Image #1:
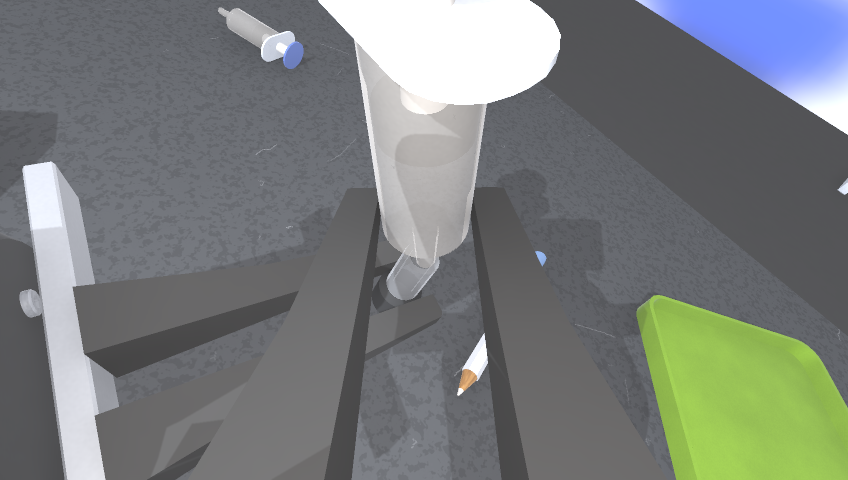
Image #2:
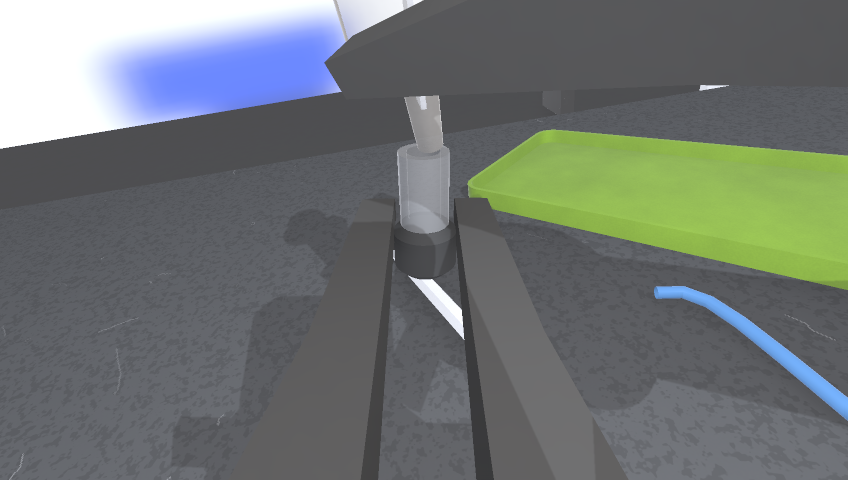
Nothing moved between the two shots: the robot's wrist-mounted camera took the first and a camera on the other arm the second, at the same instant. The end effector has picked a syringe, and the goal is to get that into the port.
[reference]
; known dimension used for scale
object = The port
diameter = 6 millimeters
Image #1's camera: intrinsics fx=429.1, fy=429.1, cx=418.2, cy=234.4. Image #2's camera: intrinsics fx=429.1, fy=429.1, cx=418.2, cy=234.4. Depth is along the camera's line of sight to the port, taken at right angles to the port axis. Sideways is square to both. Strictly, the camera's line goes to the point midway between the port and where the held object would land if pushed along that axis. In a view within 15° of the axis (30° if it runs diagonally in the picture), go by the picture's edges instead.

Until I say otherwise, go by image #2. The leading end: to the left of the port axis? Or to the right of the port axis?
Right

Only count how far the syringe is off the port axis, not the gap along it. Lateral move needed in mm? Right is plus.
-1 mm

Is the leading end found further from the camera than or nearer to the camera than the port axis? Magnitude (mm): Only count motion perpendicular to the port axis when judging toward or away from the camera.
0 mm

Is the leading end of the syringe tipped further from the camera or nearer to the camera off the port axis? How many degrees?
Further, 21°

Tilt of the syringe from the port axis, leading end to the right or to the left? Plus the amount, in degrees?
Right, 8°

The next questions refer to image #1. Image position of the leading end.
(425, 259)

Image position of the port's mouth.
(421, 257)

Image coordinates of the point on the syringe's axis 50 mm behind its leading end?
(425, 77)

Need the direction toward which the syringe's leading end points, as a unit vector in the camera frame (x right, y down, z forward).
[0.02, 0.55, 0.84]

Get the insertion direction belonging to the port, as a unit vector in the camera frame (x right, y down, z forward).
[-0.36, 0.55, 0.76]

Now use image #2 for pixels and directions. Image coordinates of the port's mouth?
(423, 151)

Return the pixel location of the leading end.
(430, 144)

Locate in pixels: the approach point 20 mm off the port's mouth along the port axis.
(420, 21)

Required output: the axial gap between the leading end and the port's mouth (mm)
1 mm

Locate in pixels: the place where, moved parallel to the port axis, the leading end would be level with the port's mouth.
(430, 151)

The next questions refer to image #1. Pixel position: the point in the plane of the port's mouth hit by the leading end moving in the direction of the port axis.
(423, 262)

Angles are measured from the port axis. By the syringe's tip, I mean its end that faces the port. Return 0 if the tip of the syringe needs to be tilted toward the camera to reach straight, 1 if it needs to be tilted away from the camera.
0

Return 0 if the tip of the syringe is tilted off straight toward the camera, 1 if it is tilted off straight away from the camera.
1

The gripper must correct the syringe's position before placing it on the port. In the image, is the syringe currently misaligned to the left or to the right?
To the right

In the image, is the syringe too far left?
No

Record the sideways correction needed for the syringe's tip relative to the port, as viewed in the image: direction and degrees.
Left, 17°

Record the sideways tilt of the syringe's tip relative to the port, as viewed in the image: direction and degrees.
Right, 17°
